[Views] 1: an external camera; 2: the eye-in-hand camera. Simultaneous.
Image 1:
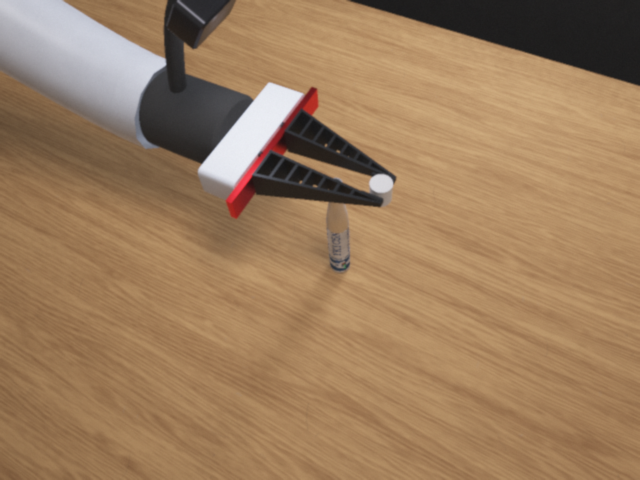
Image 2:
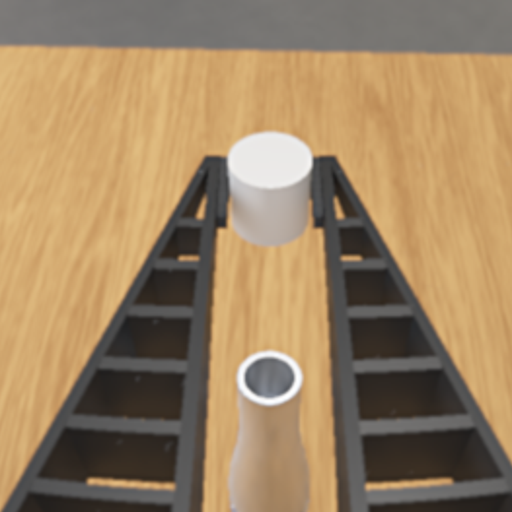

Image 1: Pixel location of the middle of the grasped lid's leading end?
[380, 198]
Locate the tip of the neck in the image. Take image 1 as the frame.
[335, 183]
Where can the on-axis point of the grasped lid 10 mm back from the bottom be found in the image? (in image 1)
[380, 190]
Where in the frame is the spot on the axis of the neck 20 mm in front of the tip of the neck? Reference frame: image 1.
[334, 167]
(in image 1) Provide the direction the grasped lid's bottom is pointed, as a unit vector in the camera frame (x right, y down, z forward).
[0.06, 0.54, 0.84]
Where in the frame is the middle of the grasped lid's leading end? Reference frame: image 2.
[270, 218]
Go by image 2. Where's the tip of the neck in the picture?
[269, 377]
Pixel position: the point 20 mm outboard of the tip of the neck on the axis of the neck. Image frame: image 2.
[269, 317]
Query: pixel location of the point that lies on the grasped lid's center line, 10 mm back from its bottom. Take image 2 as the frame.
[270, 186]
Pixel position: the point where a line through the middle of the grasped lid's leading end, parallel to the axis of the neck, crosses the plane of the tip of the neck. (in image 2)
[270, 230]
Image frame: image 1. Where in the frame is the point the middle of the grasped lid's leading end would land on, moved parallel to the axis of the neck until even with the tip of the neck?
[380, 200]
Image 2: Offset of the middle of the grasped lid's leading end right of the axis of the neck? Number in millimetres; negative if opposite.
0.2
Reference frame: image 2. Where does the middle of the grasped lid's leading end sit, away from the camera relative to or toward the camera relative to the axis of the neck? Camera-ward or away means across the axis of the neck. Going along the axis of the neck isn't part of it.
Away
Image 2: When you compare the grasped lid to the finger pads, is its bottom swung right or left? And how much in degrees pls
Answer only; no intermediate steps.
0°
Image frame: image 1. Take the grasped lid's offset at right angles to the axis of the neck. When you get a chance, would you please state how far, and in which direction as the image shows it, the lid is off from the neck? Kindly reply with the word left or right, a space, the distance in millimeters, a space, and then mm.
right 35.3 mm
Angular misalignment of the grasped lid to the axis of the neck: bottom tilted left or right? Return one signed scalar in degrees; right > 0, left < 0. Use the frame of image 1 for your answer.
0
